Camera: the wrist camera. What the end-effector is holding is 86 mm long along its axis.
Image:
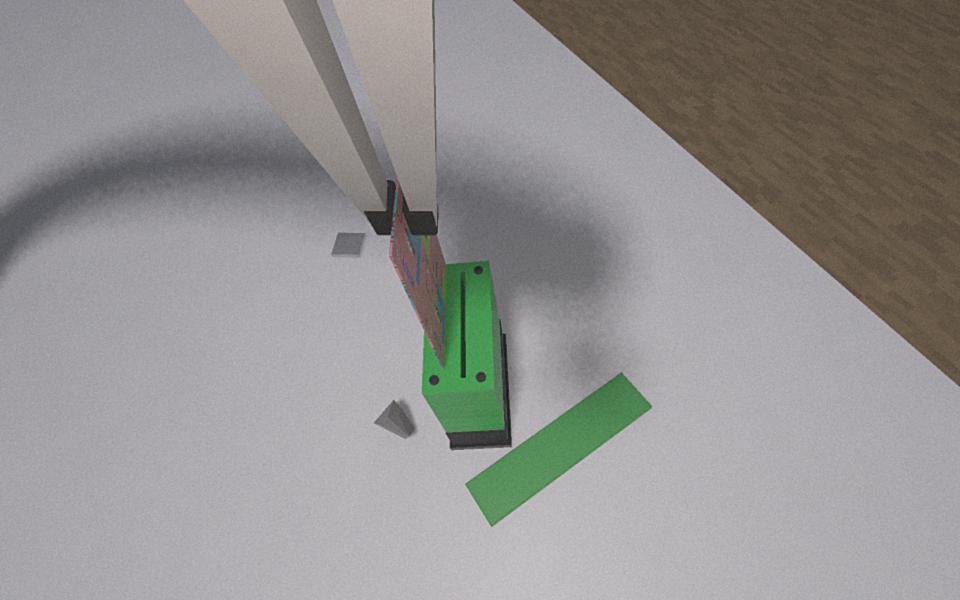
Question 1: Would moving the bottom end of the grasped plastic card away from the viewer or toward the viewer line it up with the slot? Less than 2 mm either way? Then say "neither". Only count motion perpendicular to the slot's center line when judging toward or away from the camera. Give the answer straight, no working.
Toward
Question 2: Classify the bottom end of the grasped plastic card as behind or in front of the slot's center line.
Behind
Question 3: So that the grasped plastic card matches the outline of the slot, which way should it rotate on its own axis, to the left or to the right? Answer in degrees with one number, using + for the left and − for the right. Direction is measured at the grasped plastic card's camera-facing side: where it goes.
-1
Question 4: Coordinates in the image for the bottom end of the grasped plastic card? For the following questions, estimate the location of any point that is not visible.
(444, 315)
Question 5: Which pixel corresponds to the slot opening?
(463, 321)
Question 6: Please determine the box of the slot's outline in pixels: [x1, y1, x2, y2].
[460, 271, 466, 378]
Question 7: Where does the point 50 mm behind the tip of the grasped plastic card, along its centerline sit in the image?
(421, 252)
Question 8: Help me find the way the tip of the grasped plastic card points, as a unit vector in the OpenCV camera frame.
[0.11, 0.50, 0.86]
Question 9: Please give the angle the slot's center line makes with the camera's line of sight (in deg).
29°
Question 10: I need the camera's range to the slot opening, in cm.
23.1 cm
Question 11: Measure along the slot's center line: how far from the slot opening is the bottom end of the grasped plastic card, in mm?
1.8 mm
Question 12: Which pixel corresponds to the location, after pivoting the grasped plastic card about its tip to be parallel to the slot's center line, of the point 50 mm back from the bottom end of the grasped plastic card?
(421, 252)
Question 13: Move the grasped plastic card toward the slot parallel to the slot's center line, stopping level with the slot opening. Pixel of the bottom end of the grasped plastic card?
(445, 316)
